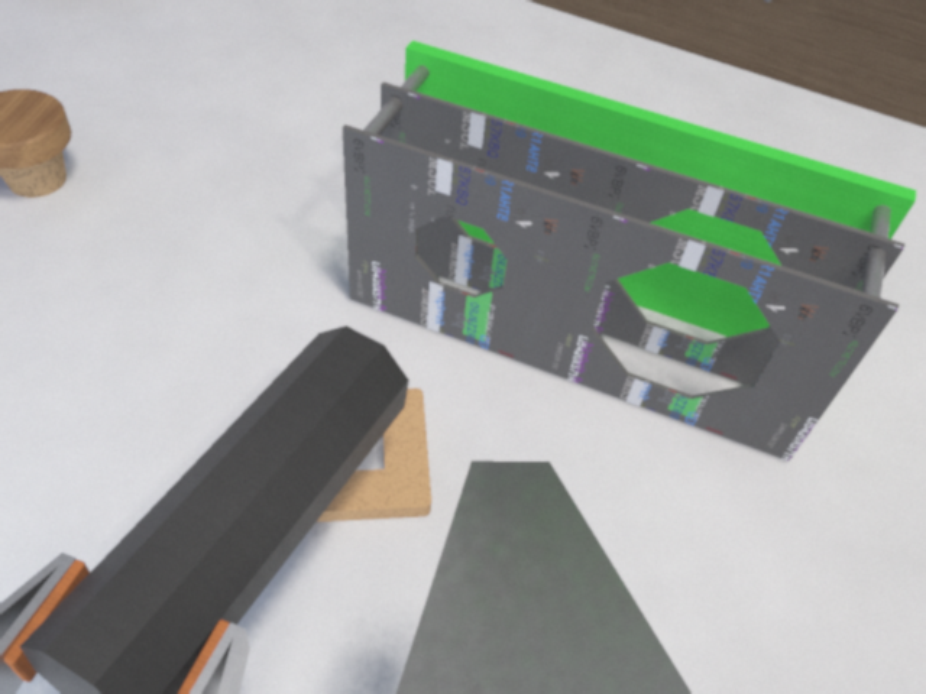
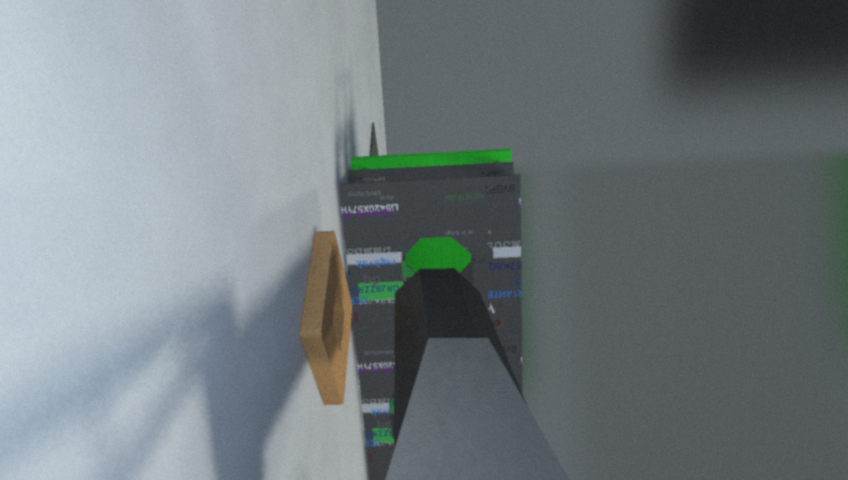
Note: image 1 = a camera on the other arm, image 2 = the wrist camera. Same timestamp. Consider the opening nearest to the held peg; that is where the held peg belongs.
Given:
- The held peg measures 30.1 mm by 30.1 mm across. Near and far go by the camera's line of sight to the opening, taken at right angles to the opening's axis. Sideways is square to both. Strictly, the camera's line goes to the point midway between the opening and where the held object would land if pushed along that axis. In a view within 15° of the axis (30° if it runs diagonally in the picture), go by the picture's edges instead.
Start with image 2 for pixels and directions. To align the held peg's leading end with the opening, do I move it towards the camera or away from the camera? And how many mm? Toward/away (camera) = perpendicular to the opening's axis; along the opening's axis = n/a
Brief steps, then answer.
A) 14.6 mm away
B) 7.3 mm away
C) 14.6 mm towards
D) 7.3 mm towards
Image 2: tip at (437, 309), opening at (437, 271)
Image 1: tip at (362, 370), opening at (459, 258)
Let g be the gap along the axis, d the offset away from image 2's camera, and s the offset to the right in image 2
s ≈ -0.2 mm
In image 2 it looks 13.4 mm out along the axis: 0.37 g + 0.93 d = 13.4
In image 1 it looks 41.9 mm out along the axis: 0.74 g - 0.18 d - 0.65 s = 41.9
Solving: g = 54.7 mm, d = -7.3 mm
=> B
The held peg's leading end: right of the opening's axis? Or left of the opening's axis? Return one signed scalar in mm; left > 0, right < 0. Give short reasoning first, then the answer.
Tip at (437, 309), opening at (437, 271)
Gap along the axis ≈ 55.0 mm
Pushed straight in, it lands at (437, 255)
Its miss has a component of 0.4 px left
Scale that way ≈ 2.27 px/mm
Offset = 0.4 / 2.27 = 0.2 mm
=> +0.2
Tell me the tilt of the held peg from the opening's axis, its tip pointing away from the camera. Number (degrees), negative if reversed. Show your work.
Tip at (437, 309)
20 mm back along its center line: (441, 329)
If it were straight, that would be at (437, 335)
The difference has a component of 5.3 px towards the camera
At about 2.76 px/mm, that's 5.3 / 2.76 = 1.9 mm
Its back end leans asin(1.9 / 20) = 5° that way, so its tip points away from the camera
=> +5
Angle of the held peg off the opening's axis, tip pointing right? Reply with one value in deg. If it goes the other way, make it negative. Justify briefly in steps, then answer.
Tip at (437, 309)
20 mm back along its center line: (441, 329)
If it were straight, that would be at (437, 335)
The difference has a component of 4.1 px right
At about 3.07 px/mm, that's 4.1 / 3.07 = 1.3 mm
Its back end leans asin(1.3 / 20) = 4° that way, so its tip points left
=> -4
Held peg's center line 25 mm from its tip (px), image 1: (311, 428)
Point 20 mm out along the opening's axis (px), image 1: (434, 298)
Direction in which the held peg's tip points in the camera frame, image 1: [0.46, -0.61, 0.64]
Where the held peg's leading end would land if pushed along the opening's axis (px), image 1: (439, 250)
